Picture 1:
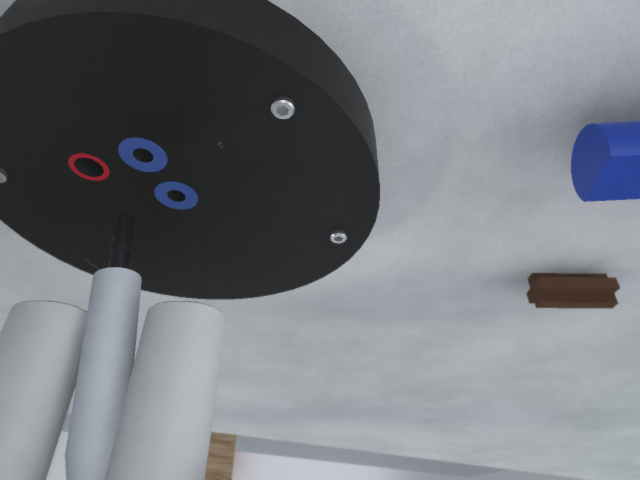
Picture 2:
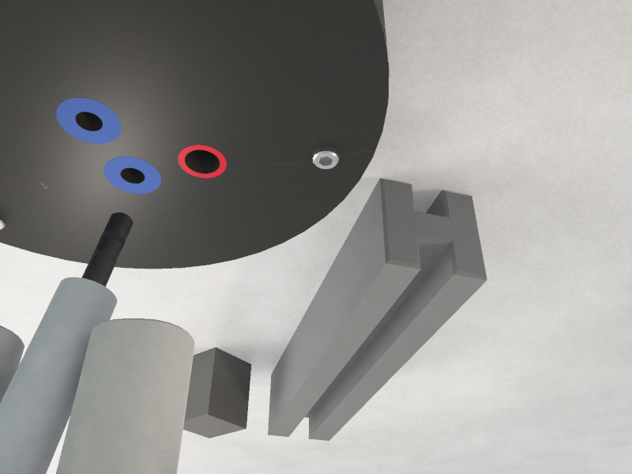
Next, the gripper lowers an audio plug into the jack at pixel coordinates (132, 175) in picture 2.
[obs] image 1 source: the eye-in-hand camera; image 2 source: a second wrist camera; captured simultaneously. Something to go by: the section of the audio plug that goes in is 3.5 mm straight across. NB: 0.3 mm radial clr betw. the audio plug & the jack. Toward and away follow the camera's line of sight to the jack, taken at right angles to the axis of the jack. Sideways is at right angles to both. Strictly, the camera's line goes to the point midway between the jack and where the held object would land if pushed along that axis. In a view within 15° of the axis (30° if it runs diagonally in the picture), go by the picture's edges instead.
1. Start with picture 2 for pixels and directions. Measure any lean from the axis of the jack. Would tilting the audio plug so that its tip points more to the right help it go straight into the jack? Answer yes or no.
no
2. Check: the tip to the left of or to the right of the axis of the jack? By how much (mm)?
0.1 mm right
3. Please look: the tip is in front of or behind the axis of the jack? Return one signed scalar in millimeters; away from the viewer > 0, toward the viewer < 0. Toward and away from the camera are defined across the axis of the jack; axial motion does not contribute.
-4.8
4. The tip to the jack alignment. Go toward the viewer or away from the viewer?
away
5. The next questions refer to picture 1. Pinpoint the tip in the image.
(125, 216)
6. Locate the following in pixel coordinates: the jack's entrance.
(143, 155)
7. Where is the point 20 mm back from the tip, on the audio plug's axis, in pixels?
(114, 308)
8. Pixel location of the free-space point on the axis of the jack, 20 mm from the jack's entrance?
(117, 234)
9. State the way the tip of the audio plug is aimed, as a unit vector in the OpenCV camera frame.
[-0.13, -0.83, 0.54]
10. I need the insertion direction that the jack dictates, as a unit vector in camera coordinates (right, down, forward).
[0.01, -0.82, 0.58]
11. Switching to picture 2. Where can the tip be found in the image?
(123, 217)
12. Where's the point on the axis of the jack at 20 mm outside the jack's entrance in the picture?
(108, 274)
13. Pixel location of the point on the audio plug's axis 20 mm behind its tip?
(71, 331)
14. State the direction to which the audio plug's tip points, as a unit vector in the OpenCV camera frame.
[0.15, -0.78, 0.60]
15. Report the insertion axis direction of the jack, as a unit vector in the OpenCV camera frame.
[0.01, -0.82, 0.58]
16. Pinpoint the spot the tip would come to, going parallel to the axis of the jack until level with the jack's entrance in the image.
(137, 158)
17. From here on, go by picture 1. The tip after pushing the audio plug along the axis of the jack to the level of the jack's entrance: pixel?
(140, 170)
